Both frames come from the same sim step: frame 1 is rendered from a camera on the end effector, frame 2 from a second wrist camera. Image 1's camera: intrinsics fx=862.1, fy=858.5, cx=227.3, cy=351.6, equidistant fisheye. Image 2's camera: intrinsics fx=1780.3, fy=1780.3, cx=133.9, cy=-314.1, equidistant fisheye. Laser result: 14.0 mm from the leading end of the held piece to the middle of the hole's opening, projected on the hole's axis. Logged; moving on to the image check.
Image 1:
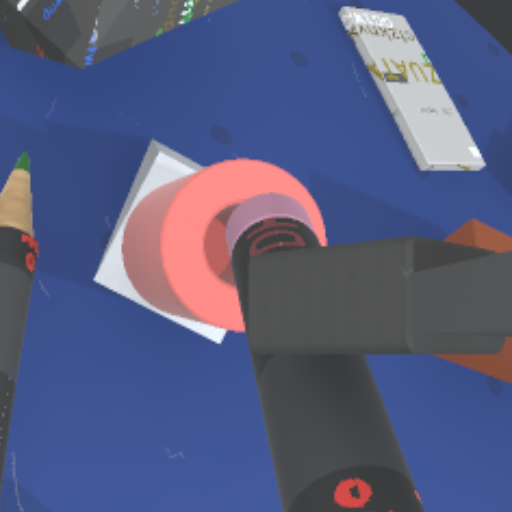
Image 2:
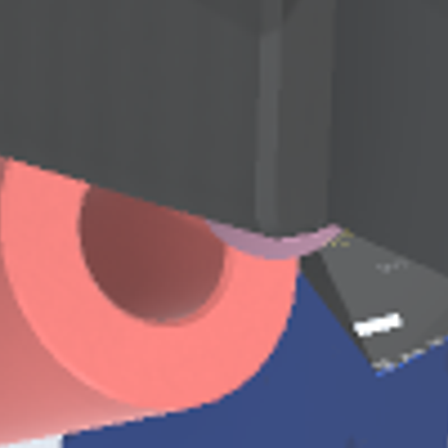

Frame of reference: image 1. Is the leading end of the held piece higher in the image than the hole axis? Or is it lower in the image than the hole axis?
higher
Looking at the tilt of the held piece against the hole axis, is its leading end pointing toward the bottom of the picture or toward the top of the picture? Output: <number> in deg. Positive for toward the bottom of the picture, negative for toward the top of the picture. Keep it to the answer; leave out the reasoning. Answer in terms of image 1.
-27.6
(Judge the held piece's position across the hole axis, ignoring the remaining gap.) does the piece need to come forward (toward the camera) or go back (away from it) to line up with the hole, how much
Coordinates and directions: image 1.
back, 1 mm
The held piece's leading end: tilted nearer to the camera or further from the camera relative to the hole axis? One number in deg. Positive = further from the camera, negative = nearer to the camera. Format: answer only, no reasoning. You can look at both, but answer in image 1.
+12.6
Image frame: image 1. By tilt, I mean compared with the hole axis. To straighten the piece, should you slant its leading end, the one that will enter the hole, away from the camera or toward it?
toward
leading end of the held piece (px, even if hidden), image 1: [267, 228]
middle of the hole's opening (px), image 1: [246, 245]
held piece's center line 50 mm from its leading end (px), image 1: [331, 441]
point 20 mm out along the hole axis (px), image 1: [287, 242]
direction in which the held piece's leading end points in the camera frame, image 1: [-0.10, -0.57, 0.82]
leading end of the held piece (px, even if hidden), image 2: [274, 180]
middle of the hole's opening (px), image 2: [158, 235]
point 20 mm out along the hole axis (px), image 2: [303, 181]
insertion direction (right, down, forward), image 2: [-0.53, 0.44, 0.72]
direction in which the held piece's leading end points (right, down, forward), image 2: [-0.04, 0.50, 0.87]
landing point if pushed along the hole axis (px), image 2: [175, 218]
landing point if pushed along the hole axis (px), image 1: [240, 231]
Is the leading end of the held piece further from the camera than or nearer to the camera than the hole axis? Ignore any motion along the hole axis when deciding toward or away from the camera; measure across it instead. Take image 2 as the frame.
further
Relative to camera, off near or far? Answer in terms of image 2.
Far
